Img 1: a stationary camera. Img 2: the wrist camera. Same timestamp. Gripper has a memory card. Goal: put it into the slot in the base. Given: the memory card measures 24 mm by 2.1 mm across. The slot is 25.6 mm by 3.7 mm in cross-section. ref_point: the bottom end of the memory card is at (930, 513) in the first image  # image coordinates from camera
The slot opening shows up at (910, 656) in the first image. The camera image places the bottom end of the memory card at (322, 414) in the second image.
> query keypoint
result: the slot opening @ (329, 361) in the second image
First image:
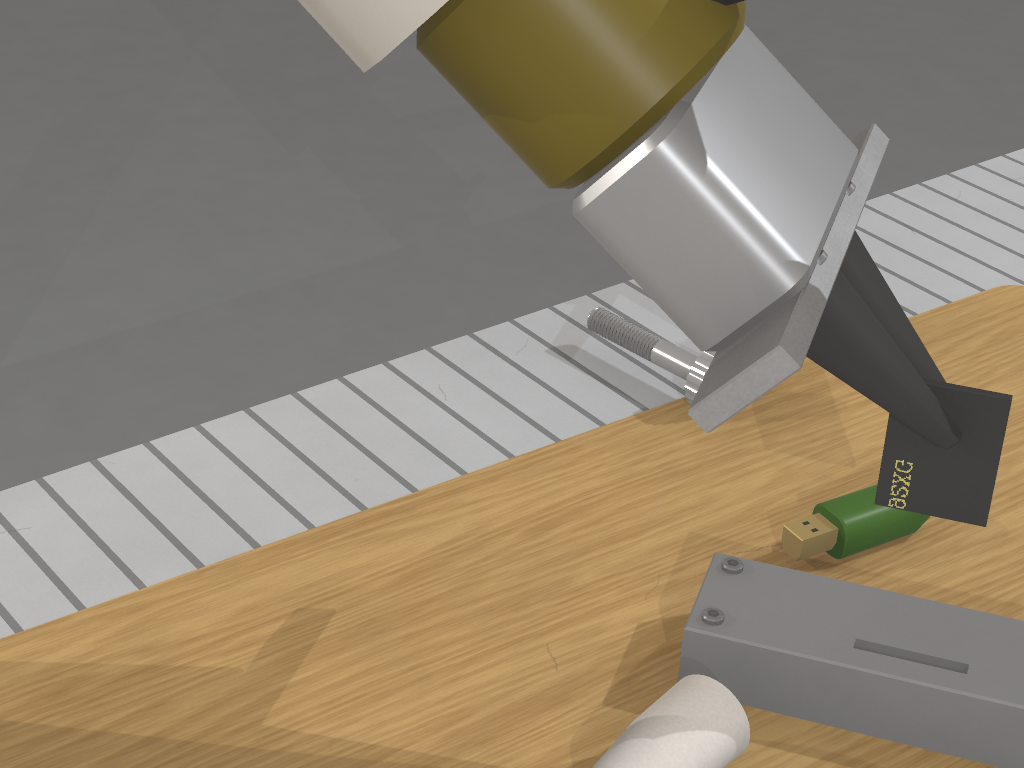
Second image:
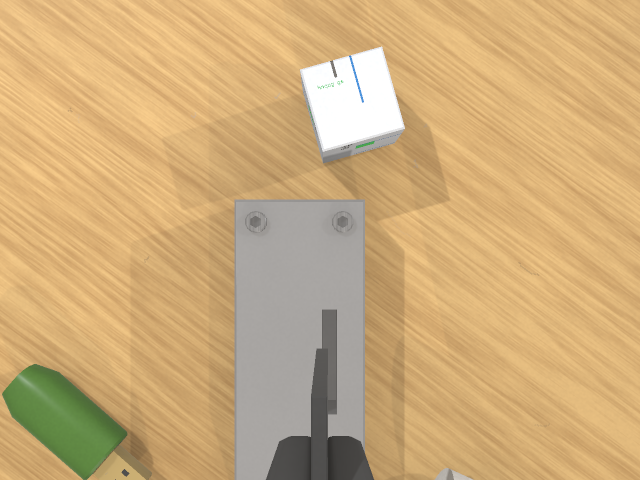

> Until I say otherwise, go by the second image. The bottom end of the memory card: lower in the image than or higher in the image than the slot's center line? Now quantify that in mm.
lower, 1.8 mm
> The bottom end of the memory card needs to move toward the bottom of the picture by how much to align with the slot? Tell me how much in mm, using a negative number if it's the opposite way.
-1.8
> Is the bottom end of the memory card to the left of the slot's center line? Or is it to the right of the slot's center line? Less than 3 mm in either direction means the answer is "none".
none
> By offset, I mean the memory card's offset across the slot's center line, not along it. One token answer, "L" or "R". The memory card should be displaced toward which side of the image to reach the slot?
R
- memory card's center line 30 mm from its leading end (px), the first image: (952, 394)
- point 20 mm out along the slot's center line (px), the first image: (924, 585)
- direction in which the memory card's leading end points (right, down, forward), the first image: [-0.04, 0.87, 0.50]
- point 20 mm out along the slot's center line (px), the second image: (330, 381)
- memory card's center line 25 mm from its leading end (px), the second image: (320, 468)
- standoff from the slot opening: 37.6 mm
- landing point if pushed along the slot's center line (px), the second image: (322, 369)
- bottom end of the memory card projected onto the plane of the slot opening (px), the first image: (904, 650)
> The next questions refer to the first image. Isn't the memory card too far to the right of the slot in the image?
No
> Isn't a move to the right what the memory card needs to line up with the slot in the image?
Yes
